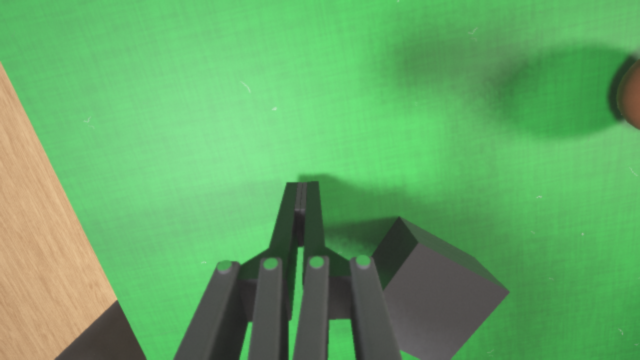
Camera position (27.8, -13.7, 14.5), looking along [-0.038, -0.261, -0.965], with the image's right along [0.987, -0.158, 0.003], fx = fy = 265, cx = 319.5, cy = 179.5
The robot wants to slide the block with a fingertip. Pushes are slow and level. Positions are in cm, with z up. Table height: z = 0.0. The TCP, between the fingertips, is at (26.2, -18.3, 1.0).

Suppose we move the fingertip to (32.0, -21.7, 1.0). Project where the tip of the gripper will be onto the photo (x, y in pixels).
(415, 239)

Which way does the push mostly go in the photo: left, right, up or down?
right

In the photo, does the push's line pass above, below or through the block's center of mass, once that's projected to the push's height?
Above it

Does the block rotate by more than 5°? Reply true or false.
true
